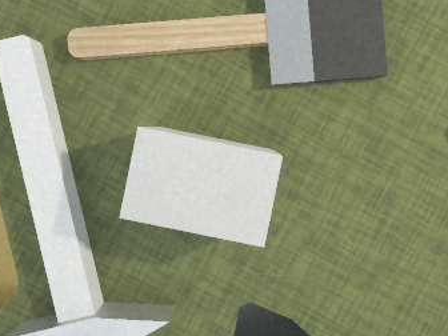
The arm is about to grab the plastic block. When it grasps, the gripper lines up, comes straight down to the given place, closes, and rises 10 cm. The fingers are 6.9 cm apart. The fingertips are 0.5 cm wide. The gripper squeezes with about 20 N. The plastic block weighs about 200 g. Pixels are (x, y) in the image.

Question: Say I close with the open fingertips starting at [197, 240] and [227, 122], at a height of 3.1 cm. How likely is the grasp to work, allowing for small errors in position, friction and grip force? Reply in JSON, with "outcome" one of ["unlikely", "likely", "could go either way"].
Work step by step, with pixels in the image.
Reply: Way in: clear.
The fingers overlap it by 3.2 cm from their tips.
Width at the pads: 4.7 cm
Once gripped, the pads press on it head-on.
Weight: about 200 g
Center of mass: [205, 179], 0.5 cm horizontally from the middle of where it's gripped
The pads can hold that.
Answer: {"outcome": "likely"}
